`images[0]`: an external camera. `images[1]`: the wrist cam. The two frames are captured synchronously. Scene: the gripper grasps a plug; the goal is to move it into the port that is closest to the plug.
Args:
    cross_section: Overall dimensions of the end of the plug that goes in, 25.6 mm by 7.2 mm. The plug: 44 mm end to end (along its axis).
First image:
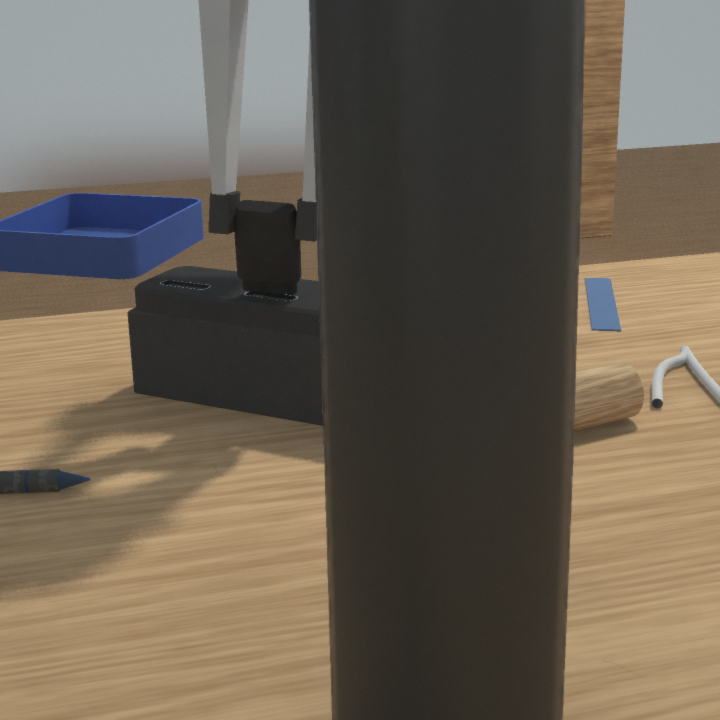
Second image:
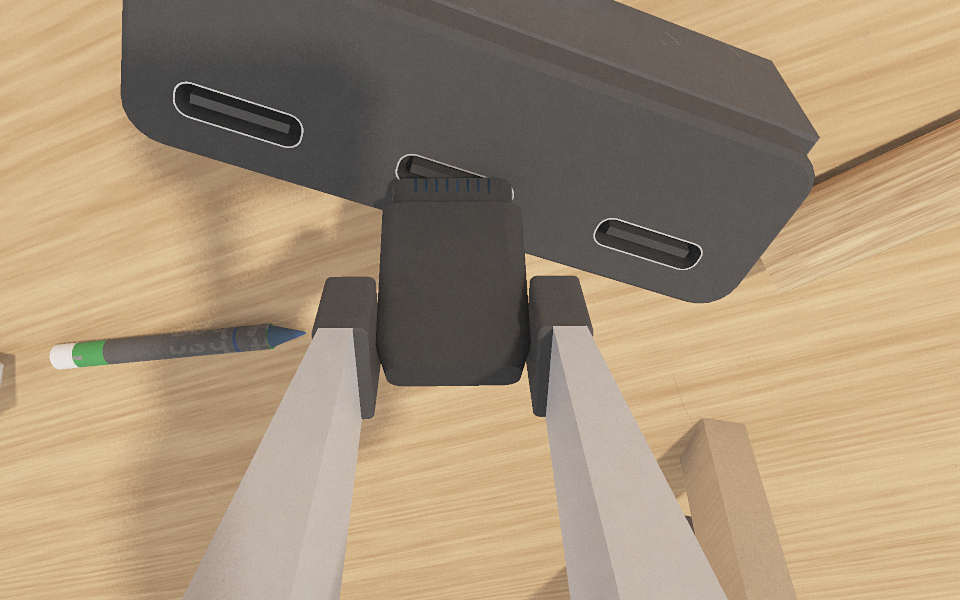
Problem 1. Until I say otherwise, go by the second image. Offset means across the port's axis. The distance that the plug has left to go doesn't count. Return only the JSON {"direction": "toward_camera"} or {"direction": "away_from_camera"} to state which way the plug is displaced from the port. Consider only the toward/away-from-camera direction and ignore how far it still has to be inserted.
{"direction": "toward_camera"}

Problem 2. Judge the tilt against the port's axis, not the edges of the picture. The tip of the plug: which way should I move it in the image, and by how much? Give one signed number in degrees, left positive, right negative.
-5°

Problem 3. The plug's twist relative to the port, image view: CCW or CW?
CCW

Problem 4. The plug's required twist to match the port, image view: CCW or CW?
CW

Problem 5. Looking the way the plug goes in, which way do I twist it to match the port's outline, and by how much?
Clockwise, 18°

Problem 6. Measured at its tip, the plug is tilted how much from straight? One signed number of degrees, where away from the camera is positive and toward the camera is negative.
-18°

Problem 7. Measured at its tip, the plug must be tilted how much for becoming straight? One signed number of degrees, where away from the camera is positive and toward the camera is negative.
+18°
